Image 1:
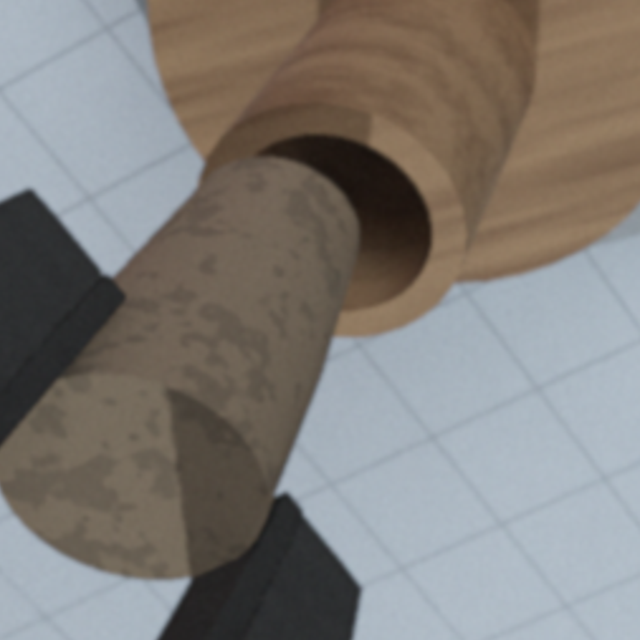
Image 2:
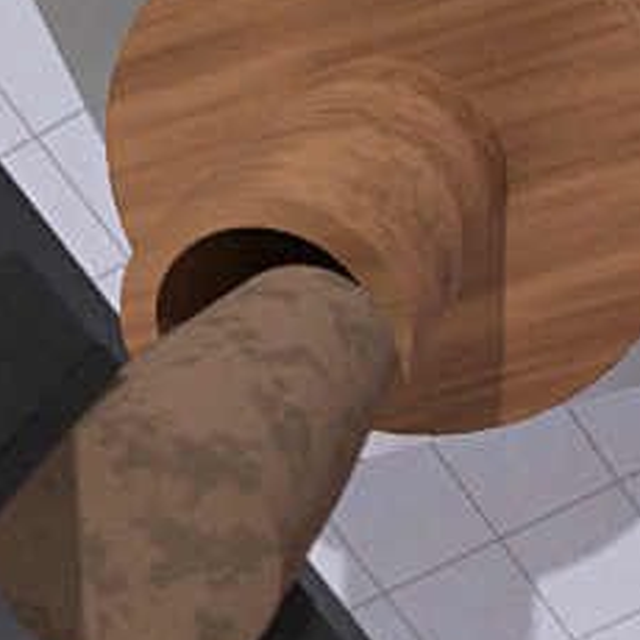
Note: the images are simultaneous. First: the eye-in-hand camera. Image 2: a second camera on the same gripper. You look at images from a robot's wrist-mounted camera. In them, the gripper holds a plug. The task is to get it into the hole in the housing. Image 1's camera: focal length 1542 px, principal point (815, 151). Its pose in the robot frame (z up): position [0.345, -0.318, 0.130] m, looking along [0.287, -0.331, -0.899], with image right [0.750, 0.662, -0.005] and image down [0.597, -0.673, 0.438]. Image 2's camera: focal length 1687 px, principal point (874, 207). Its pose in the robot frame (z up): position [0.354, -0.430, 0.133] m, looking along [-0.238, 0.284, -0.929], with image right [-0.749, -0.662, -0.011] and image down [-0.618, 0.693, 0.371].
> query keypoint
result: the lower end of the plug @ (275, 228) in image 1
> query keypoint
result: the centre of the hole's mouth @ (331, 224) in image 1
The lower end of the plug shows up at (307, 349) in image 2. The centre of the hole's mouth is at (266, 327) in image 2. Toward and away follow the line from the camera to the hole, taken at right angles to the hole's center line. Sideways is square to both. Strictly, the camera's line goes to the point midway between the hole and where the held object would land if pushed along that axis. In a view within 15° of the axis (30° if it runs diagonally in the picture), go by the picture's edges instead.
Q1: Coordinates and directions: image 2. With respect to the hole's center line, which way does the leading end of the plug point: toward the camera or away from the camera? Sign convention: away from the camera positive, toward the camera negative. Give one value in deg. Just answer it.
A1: 2

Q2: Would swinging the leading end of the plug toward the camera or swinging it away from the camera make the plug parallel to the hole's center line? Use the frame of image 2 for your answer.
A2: Toward

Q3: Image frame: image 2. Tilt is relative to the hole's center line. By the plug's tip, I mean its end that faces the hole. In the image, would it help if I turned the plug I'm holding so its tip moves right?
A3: No

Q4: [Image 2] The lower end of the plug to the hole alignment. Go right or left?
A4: Left
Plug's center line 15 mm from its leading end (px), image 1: (190, 377)
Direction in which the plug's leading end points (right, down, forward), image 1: [0.00, -0.49, 0.87]
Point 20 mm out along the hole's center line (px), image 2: (120, 511)
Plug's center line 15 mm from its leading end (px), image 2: (206, 469)
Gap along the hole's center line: 2 mm
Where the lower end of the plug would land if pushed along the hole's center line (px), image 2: (316, 337)
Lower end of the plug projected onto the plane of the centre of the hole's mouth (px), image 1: (284, 216)
